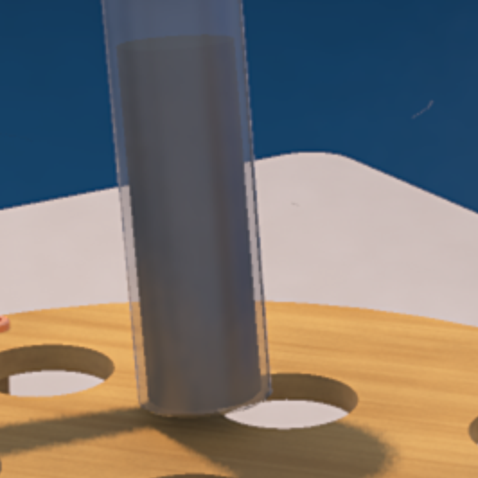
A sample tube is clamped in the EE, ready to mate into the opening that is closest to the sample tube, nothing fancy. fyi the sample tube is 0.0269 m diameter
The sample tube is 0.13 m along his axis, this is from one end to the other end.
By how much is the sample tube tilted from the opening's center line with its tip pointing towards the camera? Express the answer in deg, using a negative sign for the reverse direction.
8
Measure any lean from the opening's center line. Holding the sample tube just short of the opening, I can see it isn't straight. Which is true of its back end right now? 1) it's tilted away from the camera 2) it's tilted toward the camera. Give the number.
1
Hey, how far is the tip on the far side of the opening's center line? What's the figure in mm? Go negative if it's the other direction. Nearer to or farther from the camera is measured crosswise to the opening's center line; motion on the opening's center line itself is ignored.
-4.5
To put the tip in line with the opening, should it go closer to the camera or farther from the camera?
Farther
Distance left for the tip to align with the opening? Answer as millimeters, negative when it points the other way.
-16.3
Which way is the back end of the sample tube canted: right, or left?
It's canted left.
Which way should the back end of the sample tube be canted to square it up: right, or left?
It should be canted right.
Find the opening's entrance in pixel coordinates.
x=286, y=399
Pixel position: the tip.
x=205, y=401
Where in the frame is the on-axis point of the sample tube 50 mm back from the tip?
x=184, y=155
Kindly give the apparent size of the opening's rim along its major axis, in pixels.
144 px
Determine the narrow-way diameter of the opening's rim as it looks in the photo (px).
55 px
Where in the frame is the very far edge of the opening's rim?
x=284, y=372
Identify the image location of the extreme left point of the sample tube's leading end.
x=145, y=405
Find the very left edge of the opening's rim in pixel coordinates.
x=214, y=401
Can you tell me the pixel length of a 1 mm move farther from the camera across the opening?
1.9
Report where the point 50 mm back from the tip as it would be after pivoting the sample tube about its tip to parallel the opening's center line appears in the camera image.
x=199, y=162
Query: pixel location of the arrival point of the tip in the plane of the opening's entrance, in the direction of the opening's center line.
x=205, y=410
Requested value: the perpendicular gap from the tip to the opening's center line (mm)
16.9 mm
